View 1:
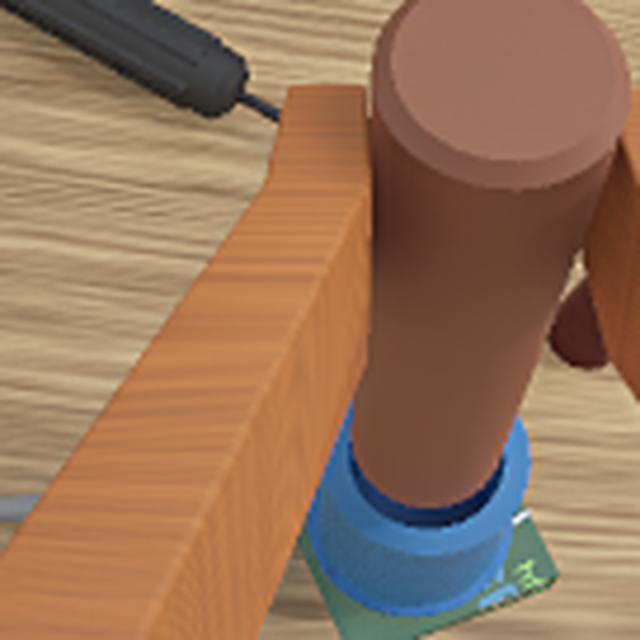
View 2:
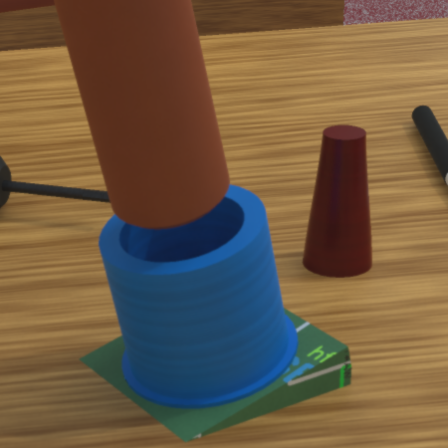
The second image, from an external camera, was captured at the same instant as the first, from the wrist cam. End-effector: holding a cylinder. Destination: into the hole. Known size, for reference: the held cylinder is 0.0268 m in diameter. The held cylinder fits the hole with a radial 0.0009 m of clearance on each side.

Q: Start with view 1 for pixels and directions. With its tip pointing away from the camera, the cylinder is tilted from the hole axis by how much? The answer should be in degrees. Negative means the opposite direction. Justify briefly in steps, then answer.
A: Tip at [426, 438]
50 mm back along its center line: [451, 324]
If it were straight, that would be at [459, 304]
The difference has a component of 21.0 px nearer to the camera
At about 6.13 px/mm, that's 21.0 / 6.13 = 3.4 mm
Its tail end leans asin(3.4 / 50) = 4° that way, so its tip points further from the camera
=> 4
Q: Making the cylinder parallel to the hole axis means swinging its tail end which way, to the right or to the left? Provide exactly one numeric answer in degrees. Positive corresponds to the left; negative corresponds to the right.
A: 0
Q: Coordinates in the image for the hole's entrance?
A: [426, 455]
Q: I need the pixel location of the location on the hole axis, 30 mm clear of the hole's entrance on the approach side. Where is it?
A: [444, 385]
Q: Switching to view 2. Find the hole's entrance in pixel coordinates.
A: [181, 226]
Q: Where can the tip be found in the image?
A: [171, 198]
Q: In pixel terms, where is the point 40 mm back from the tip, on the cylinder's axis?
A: [132, 40]
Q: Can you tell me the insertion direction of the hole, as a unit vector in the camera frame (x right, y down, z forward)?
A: [0.24, 0.79, 0.56]
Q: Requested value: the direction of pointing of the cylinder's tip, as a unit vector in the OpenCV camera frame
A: [0.25, 0.75, 0.61]
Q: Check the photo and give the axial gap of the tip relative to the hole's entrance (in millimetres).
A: 7.6 mm
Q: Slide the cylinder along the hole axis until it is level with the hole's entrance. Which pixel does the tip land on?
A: [178, 227]
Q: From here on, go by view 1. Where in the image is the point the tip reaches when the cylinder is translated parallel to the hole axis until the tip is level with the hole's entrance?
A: [423, 454]
